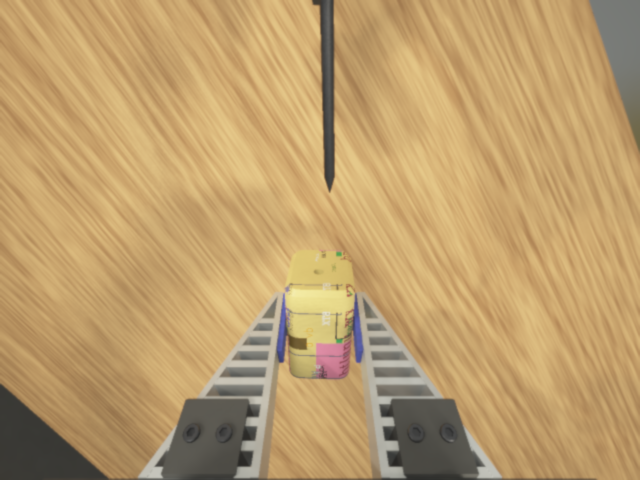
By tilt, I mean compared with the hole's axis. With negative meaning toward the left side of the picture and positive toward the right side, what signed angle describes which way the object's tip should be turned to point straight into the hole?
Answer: -2°
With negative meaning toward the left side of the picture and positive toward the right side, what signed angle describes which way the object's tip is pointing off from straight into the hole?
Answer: +2°
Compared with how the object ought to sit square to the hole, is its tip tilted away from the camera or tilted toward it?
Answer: Away from the camera
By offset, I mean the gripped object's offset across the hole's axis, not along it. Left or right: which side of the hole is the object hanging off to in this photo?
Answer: right
